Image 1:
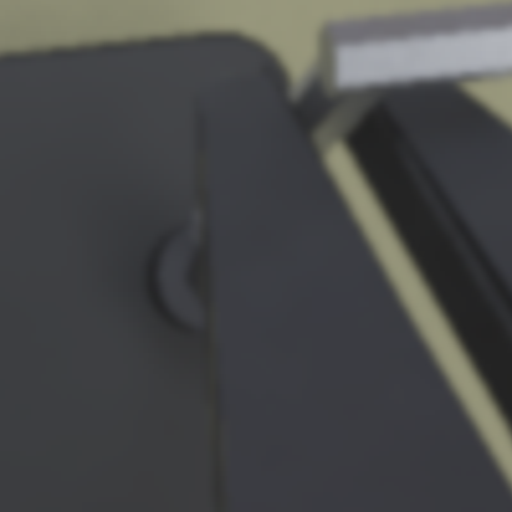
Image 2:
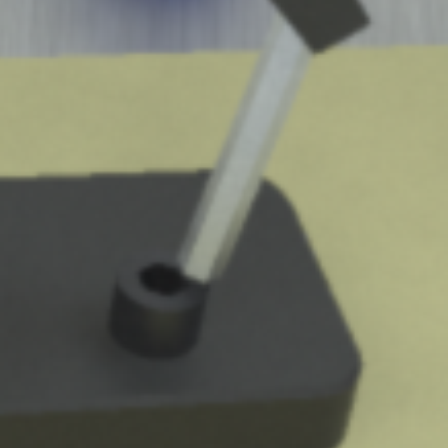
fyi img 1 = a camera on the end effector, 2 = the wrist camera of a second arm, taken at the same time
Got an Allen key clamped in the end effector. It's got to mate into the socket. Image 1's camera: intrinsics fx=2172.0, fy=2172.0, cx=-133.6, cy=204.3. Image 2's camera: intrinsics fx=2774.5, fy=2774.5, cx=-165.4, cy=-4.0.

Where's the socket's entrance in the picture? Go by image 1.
(216,275)

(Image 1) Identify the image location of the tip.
(216,232)

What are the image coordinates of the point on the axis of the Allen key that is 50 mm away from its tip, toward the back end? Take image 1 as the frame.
(362,58)

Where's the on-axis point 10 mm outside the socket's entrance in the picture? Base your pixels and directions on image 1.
(242,272)

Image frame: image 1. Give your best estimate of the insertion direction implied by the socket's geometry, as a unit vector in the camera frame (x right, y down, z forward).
[-0.06, 0.06, 1.00]

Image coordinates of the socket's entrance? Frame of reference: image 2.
(162,279)

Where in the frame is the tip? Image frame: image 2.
(198,269)

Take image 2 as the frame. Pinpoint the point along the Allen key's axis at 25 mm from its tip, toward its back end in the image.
(276,78)

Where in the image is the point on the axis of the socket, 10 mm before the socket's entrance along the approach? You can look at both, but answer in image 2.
(176,205)

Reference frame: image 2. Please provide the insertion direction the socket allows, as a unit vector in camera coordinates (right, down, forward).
[-0.08, 0.82, 0.56]

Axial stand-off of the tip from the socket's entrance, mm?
1.4 mm

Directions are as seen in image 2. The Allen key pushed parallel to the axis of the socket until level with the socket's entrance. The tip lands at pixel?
(196,279)

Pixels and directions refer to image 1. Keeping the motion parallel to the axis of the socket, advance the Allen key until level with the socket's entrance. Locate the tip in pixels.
(213,232)

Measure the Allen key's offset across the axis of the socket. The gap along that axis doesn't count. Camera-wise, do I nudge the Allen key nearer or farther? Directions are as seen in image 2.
nearer

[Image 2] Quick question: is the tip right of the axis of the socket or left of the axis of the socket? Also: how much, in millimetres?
Right, 3.5 mm

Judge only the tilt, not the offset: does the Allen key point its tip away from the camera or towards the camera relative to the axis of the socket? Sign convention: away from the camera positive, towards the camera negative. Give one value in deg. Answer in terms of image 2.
-4.2

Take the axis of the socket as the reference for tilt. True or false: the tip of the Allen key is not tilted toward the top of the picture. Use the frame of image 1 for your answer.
True

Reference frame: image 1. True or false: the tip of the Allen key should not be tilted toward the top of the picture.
False

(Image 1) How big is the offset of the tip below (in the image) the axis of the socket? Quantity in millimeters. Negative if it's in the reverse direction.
-3.7

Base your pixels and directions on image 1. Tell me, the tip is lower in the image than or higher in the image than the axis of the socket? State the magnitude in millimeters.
Higher, 3.7 mm
